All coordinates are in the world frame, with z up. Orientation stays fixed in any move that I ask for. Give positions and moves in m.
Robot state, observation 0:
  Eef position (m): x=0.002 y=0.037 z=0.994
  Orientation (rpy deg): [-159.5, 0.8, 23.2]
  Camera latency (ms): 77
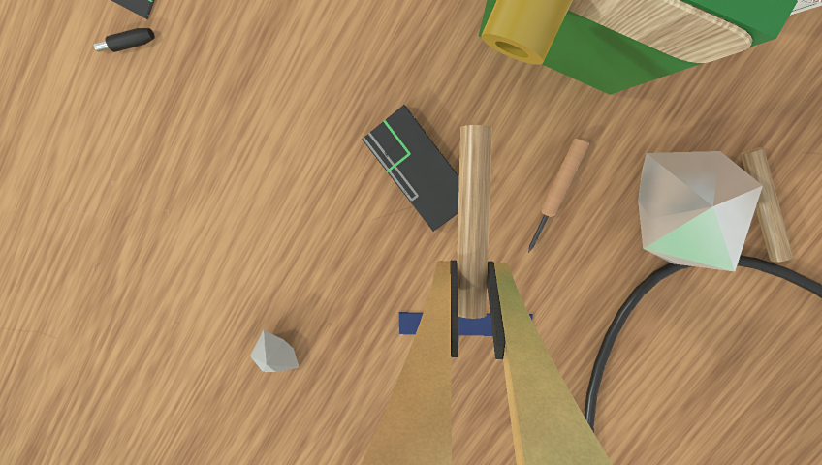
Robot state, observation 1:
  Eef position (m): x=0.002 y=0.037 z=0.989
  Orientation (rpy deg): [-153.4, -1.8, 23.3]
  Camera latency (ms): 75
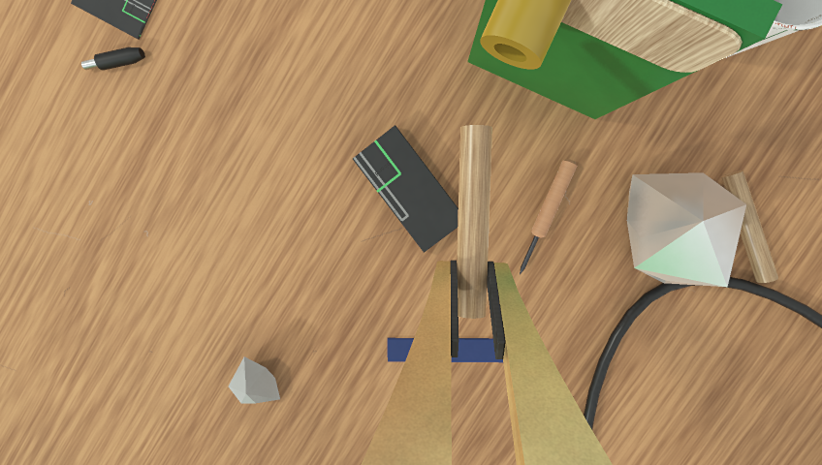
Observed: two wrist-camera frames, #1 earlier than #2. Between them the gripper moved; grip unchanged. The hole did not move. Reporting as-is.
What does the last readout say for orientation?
[-153.4, -1.8, 23.3]
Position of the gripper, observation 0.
x=0.002 y=0.037 z=0.994
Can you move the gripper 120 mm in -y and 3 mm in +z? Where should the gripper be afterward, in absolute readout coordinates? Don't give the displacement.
x=0.002 y=-0.083 z=0.992
